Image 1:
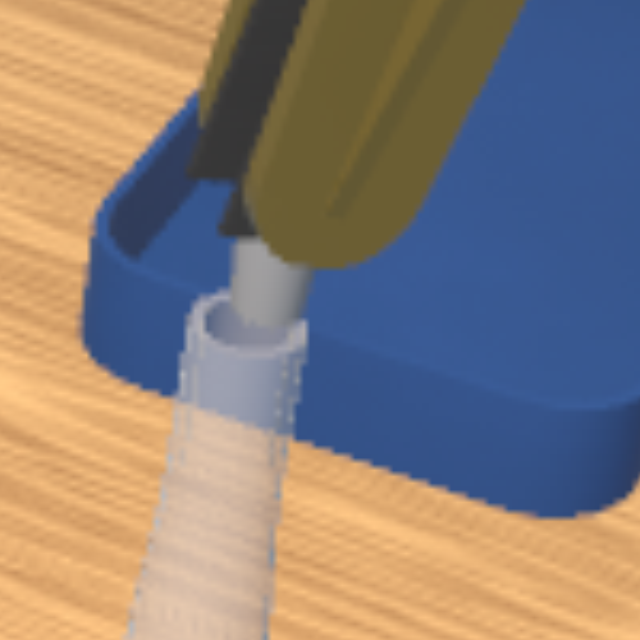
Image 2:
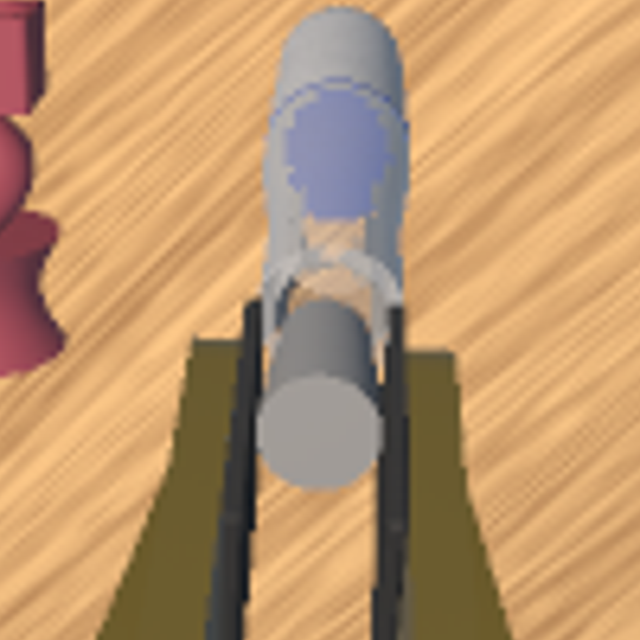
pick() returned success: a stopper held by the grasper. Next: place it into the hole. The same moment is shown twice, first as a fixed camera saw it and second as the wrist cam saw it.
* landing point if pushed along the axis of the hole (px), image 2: (325, 331)
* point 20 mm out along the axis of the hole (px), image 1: (269, 199)
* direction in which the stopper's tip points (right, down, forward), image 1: [-0.06, 0.72, 0.69]
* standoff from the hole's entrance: 3.0 mm
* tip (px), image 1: (266, 306)
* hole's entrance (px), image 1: (248, 324)
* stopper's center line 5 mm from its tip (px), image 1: (272, 275)
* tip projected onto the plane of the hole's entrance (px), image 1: (263, 324)
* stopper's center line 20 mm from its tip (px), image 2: (319, 421)
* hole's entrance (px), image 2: (330, 315)
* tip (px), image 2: (325, 342)
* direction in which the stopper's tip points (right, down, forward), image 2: [0.06, -0.48, 0.88]

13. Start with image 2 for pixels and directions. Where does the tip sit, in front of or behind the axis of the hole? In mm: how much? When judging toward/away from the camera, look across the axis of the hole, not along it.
behind, 1.9 mm

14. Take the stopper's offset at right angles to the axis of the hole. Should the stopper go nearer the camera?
Yes
